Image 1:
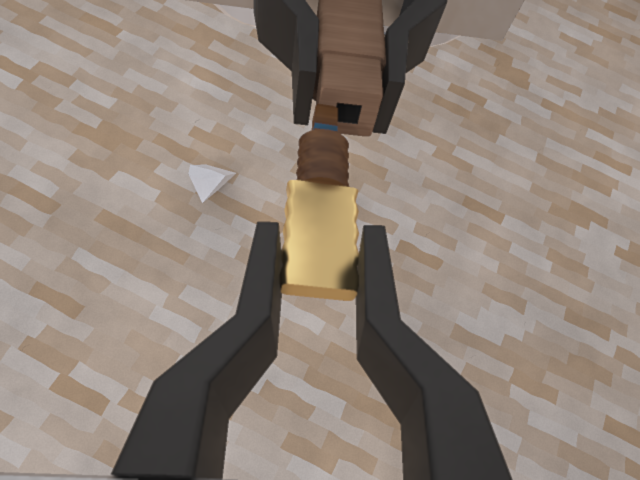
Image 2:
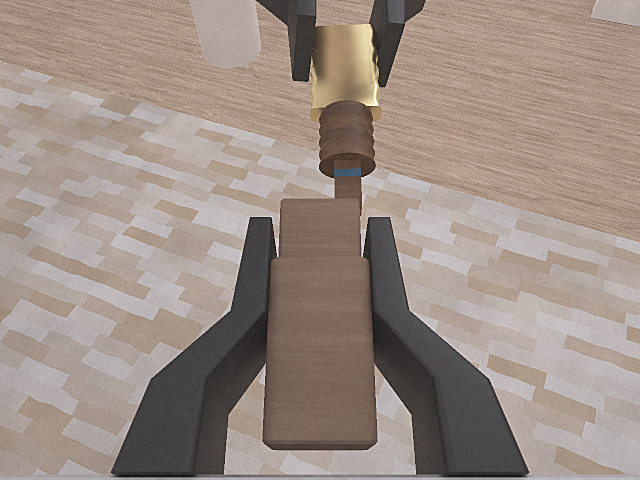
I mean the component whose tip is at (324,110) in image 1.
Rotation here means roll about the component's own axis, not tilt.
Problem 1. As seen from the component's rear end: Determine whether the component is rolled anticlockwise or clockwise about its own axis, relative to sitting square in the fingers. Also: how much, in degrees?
Clockwise, 9°
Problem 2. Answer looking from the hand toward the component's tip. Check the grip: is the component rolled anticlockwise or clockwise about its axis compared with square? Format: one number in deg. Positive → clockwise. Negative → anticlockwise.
9
